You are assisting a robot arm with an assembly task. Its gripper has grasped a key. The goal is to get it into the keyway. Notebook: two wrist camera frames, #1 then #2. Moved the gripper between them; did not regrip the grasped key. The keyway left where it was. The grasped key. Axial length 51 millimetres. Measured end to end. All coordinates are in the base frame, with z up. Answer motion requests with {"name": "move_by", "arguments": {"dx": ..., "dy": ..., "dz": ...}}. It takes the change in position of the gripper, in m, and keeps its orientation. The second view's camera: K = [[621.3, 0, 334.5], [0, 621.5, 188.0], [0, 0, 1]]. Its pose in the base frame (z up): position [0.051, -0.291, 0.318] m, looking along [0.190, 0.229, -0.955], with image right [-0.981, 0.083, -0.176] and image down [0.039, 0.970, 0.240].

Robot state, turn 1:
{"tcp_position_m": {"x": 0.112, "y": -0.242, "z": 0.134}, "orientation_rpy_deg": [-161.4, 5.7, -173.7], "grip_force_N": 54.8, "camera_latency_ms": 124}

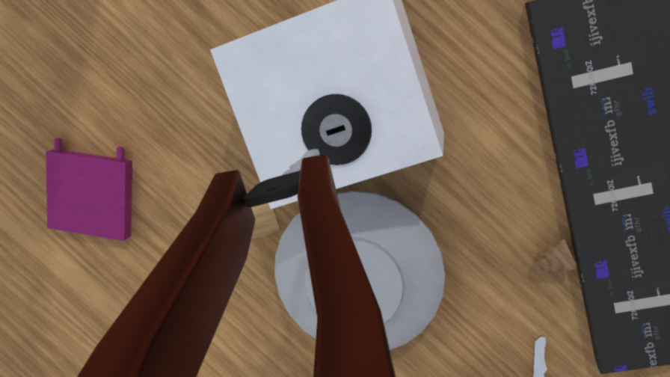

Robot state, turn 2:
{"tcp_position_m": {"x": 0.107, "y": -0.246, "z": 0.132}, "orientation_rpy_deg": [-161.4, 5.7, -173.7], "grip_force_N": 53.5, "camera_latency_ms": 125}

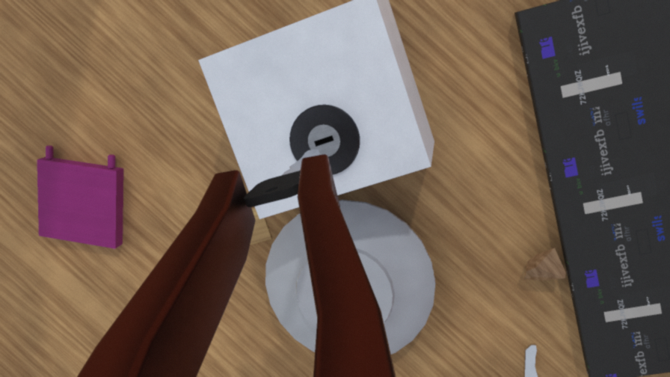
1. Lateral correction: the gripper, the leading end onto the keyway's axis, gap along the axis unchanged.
{"name": "move_by", "arguments": {"dx": 0.000, "dy": 0.000, "dz": 0.000}}

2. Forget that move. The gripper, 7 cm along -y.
{"name": "move_by", "arguments": {"dx": 0.000, "dy": -0.070, "dz": 0.000}}

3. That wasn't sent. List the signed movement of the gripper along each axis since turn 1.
{"x": -0.005, "y": -0.004, "z": -0.002}
